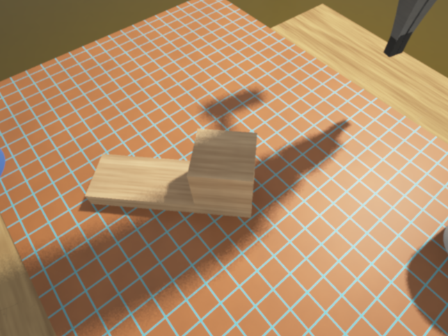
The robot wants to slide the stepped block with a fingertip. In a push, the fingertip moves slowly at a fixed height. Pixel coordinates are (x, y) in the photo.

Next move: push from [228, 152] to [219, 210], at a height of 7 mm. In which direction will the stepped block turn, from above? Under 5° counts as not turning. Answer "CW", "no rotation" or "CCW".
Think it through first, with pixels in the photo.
In the photo, it goes mostly down.
The center of mass is at [199, 177]. Projected to the push's height, it's at [201, 187].
The push's line passes right of the center of mass.
Pushing down, right of the center of mass, turns it clockwise.
Answer: CW
